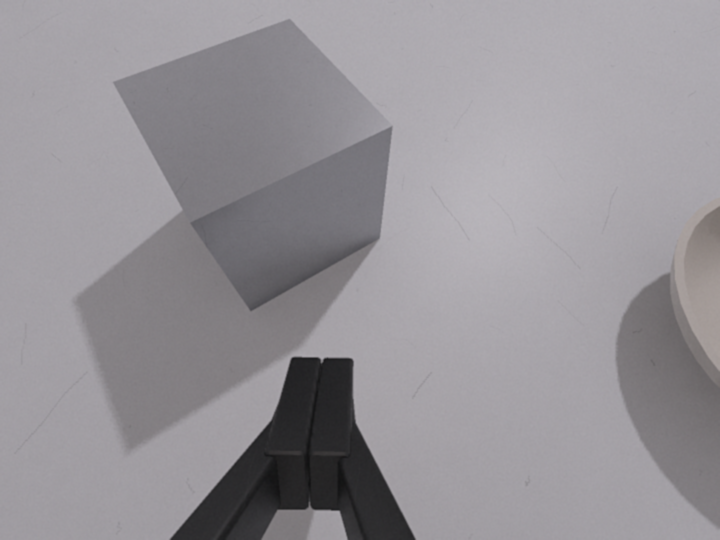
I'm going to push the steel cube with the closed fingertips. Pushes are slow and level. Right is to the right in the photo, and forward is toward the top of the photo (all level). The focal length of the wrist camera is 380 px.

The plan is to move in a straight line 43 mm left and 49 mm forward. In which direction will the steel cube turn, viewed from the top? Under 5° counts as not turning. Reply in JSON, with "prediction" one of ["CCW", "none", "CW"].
{"prediction": "CW"}

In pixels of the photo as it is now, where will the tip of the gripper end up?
(205, 240)

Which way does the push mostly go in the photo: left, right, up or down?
up

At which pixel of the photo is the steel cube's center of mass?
(269, 173)

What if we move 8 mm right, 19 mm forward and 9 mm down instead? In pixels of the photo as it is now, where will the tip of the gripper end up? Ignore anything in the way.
(351, 328)

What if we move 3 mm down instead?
(323, 383)

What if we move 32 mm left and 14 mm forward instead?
(222, 337)
